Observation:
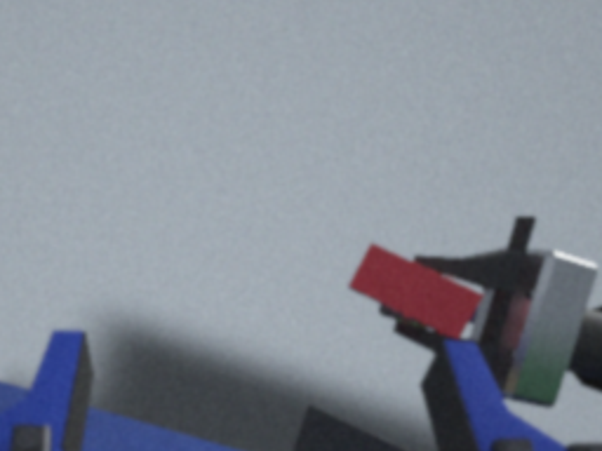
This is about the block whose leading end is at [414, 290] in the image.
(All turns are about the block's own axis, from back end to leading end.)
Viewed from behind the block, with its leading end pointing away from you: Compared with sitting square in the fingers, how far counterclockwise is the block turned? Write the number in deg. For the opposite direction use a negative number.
12
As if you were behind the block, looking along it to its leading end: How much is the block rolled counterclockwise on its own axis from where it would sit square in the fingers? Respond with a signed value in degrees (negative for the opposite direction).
12
